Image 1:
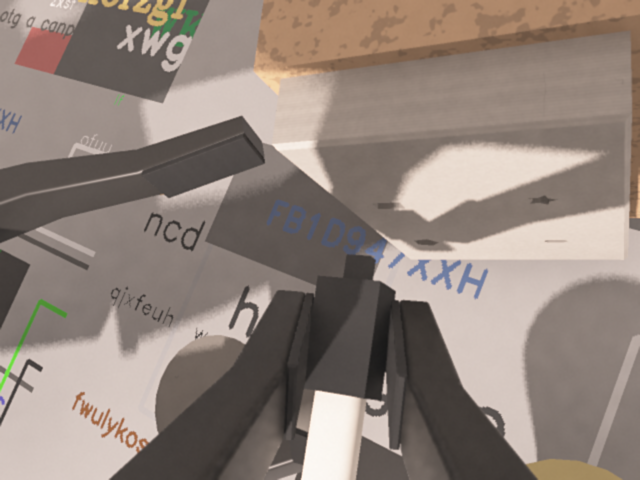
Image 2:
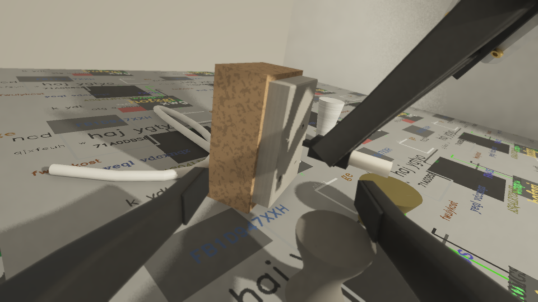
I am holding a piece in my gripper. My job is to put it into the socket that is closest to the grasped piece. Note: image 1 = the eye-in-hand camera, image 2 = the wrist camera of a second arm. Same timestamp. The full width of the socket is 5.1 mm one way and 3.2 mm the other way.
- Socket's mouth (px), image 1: (388, 205)
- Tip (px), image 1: (361, 256)
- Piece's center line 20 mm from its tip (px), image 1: (343, 374)
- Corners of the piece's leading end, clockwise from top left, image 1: (346, 254), (371, 255), (376, 259), (352, 257)
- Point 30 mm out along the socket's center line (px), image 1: (374, 380)
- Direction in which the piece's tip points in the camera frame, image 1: [0.16, -0.96, 0.22]
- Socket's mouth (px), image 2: (287, 137)
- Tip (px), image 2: (303, 142)
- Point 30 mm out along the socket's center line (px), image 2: (345, 155)
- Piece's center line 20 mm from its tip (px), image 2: (344, 155)
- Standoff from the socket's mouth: 9.6 mm
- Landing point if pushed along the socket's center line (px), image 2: (285, 136)
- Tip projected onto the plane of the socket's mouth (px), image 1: (366, 203)

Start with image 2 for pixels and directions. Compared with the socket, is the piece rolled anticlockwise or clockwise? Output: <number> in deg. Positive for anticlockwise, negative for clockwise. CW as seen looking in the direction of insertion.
-1.1

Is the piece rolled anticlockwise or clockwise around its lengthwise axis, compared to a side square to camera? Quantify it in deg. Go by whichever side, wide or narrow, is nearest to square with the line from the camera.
Can't tell exactly from this view: probably between 4.0° anticlockwise and 55.0° anticlockwise. I'd look again from closer, or from another side.

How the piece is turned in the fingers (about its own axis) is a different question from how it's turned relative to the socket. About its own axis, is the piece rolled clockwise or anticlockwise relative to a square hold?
Anticlockwise

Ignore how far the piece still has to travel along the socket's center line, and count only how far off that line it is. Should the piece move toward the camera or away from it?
away

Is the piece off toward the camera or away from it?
toward

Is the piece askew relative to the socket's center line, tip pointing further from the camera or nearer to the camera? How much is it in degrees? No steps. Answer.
3.2° further

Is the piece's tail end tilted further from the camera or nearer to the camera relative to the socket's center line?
Nearer
